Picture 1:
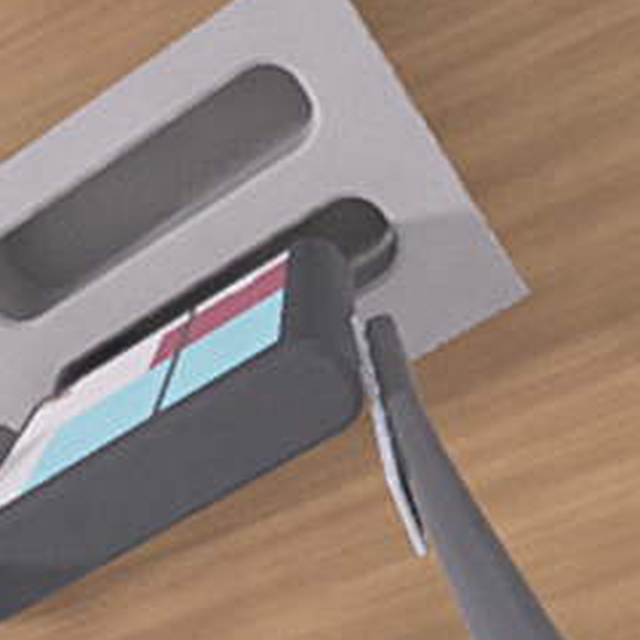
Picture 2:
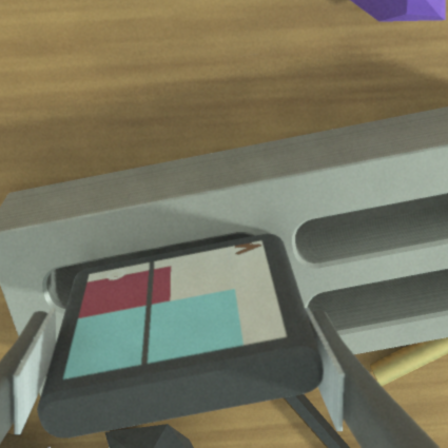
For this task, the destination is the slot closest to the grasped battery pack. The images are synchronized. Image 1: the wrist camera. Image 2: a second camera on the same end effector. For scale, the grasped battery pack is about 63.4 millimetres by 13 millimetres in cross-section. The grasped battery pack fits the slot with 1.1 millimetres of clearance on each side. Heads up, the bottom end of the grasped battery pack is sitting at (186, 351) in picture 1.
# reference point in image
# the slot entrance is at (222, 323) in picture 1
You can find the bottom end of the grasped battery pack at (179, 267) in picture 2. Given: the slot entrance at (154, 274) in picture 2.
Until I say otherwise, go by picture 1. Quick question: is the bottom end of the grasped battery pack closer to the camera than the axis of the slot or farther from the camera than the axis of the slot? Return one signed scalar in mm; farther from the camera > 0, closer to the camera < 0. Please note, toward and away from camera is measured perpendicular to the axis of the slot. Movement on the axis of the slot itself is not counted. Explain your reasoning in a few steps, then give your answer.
Picture 1: leading end at (186, 351), slot at (222, 323)
Picture 2: leading end at (179, 267), slot at (154, 274)
Let g be the gap along the axis, d the offset away from picture 1's camera, and s the offset to the right in picture 1
s ≈ -4.6 mm
In picture 1 it looks 6.2 mm out along the axis: 0.33 g + 0.94 d + 0.04 s = 6.2
In picture 2 it looks -2.3 mm out along the axis: 0.53 g - 0.71 d - 0.47 s = -2.3
Solving: g = 0.5 mm, d = 6.6 mm
=> +6.6
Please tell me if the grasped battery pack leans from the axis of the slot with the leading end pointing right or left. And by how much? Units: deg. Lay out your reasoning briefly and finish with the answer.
Leading end at (186, 351)
50 mm back along its center line: (138, 485)
If it were straight, that would be at (140, 485)
The difference has a component of 2.1 px left
At about 7.87 px/mm, that's 2.1 / 7.87 = 0.3 mm
Its rear end leans asin(0.3 / 50) = 0° that way
=> 0 deg
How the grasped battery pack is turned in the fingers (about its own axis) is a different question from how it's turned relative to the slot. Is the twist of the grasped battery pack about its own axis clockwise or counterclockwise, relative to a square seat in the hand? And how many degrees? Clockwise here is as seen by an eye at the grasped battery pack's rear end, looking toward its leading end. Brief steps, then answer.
Across its leading end, its midline runs from (169, 327) to (202, 375)
Square in the fingers, that would run from (174, 324) to (197, 377)
So it's rolled about 12° counterclockwise
=> counterclockwise, 12 deg
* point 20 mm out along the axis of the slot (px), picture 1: (211, 365)
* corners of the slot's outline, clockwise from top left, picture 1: (45, 383), (363, 183), (412, 259), (95, 450)
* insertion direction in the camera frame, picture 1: [0.09, -0.31, 0.95]
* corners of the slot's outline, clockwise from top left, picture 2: (40, 272), (257, 231), (266, 275), (54, 315)
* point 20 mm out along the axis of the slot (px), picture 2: (151, 314)
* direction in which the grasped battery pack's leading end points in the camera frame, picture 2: [-0.04, -0.33, 0.94]
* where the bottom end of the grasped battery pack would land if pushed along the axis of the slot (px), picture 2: (179, 267)
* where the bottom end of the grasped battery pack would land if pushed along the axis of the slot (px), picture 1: (186, 350)
